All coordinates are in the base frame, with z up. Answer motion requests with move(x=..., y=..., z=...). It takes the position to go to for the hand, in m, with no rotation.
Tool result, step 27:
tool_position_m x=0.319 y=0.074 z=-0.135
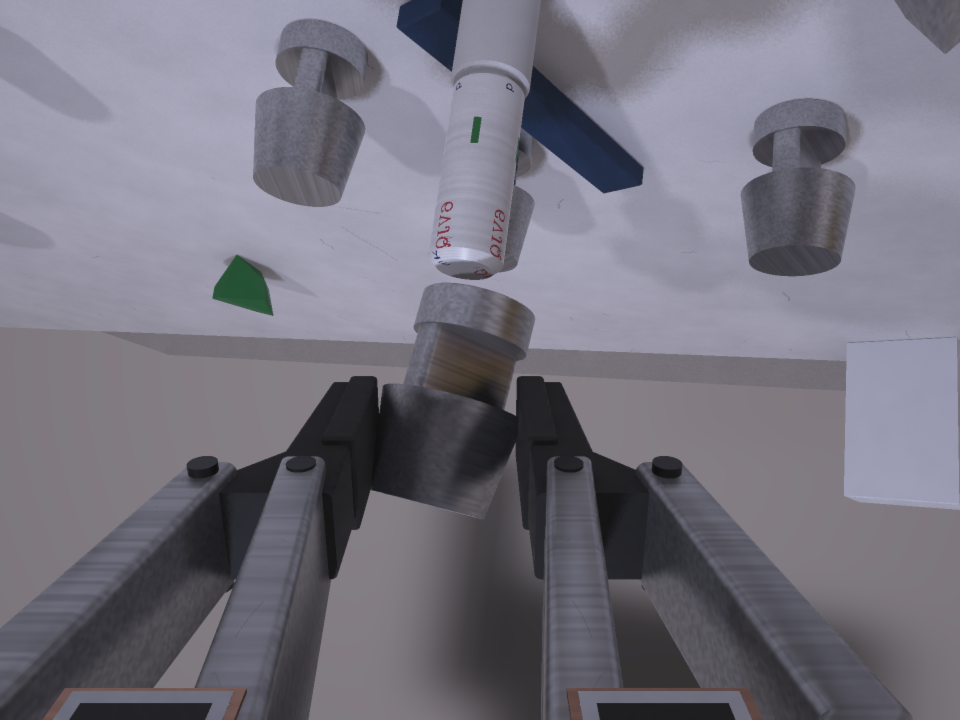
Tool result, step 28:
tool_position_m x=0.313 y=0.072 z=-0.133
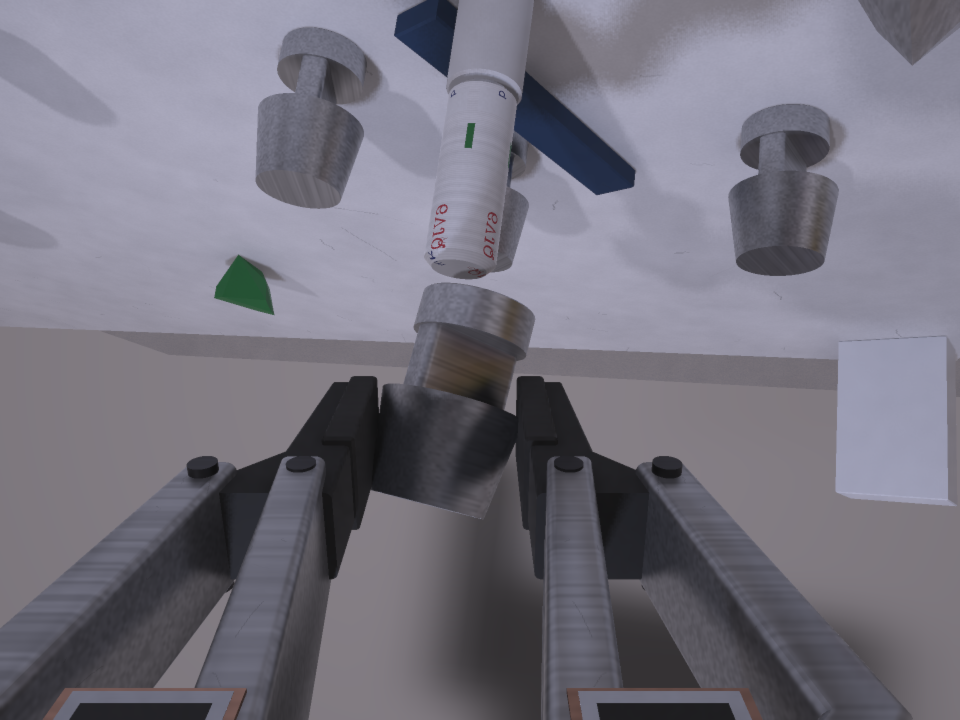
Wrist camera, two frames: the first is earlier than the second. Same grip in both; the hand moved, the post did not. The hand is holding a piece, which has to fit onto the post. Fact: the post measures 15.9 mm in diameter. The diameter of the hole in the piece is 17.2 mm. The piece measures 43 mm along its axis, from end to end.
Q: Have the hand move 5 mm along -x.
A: move(x=0.308, y=0.072, z=-0.133)

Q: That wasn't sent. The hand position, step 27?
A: x=0.319 y=0.074 z=-0.135

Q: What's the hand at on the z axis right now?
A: -0.133
